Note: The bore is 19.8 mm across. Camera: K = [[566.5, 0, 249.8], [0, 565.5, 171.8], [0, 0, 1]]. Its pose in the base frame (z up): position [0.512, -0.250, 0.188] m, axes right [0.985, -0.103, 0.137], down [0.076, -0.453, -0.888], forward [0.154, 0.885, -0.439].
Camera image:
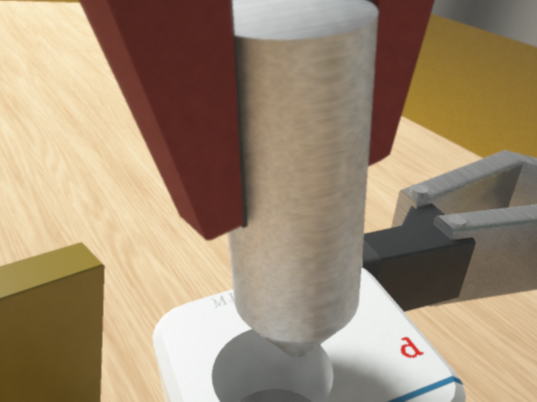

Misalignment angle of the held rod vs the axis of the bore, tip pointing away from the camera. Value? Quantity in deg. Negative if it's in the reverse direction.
0

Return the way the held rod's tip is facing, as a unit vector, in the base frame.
[0.20, 0.07, -0.98]
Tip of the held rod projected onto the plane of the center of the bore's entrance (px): (296, 355)
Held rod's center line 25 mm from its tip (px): (294, 224)

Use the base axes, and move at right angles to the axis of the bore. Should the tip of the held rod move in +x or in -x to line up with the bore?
-x

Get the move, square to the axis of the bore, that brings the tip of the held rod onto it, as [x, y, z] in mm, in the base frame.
[-4.4, -2.6, -1.1]
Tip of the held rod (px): (296, 345)
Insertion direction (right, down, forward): [0.05, 0.85, 0.52]
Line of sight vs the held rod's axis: 41 degrees

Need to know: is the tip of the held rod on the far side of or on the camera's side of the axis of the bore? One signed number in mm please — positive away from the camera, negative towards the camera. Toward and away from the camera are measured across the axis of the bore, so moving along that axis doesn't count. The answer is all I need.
3

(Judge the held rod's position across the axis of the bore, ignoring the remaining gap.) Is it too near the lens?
No
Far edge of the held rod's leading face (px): (296, 334)

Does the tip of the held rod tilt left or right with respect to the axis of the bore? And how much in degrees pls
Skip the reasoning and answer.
0 degrees
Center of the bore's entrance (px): (271, 371)
